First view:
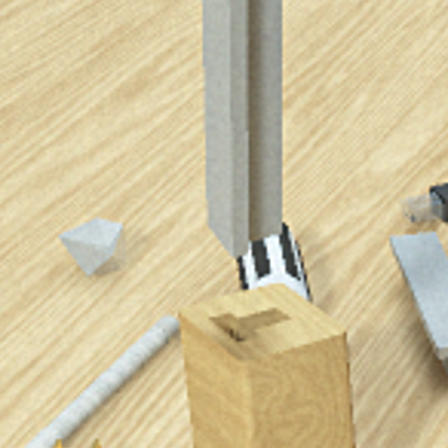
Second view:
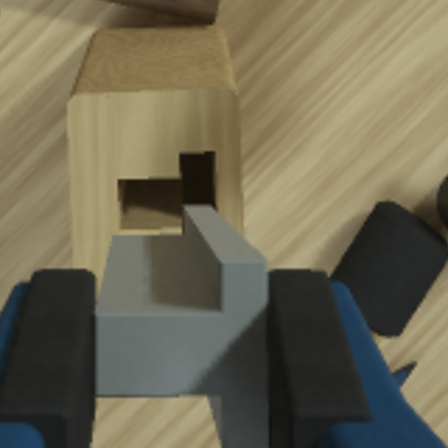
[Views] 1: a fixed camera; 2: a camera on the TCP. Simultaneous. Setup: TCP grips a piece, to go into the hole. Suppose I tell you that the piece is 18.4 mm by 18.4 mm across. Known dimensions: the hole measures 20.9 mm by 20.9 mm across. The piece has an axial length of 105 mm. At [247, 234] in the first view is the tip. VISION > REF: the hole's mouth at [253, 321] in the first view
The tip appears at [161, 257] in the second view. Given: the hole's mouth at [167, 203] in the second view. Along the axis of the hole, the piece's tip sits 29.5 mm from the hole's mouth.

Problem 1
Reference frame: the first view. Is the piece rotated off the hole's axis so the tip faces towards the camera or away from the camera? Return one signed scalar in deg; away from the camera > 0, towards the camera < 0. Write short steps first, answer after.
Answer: If it were straight, the piece would be seen about 67° from end-on
It's seen about 52° from end-on
Its rear end leans 67 - 52 = 15° towards the camera, so its tip points away from the camera
Final answer: +15
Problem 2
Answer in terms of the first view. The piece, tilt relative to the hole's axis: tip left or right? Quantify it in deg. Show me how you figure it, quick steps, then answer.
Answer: Tip at [247, 234]
50 mm back along its center line: [246, 101]
If it were straight, that would be at [233, 81]
The difference has a component of 11.8 px right
At about 3.5 px/mm, that's 11.8 / 3.5 = 3.4 mm
Its rear end leans asin(3.4 / 50) = 4° that way, so its tip points left
Final answer: 4° left
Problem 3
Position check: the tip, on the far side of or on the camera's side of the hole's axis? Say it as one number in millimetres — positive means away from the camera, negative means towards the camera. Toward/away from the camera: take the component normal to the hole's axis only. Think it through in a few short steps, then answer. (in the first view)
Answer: The first view: tip at [247, 234], hole at [253, 321]
The second view: tip at [161, 257], hole at [167, 203]
Let g be the gap along the axis, d the offset away from the first view's camera, and s the offset to the right in the first view
s ≈ 0.7 mm
In the first view it looks 26.9 mm out along the axis: 0.9 g + 0.43 d = 26.9
In the second view it looks 9.6 mm out along the axis: 0.31 g + 0.89 d - 0.33 s = 9.6
Solving: g = 29.5 mm, d = 0.8 mm
Final answer: +0.8
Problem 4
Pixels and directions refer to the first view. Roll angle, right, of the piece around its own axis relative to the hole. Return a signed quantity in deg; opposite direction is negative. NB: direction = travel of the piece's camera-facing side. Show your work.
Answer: Across its tip, its midline runs from [219, 242] to [275, 227]
Matched to the hole, that would run from [220, 243] to [275, 226]
So it's rolled about 2° left
Final answer: -2
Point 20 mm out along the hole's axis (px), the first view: [248, 263]
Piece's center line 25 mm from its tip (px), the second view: [164, 271]
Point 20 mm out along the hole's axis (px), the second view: [167, 237]
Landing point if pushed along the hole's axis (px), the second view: [163, 204]
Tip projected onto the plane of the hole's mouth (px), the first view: [256, 320]
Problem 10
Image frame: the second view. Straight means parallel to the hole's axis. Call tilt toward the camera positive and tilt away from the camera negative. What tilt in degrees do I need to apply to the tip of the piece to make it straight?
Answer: +15°
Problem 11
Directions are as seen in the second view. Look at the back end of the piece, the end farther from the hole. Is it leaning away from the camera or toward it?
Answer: Toward it
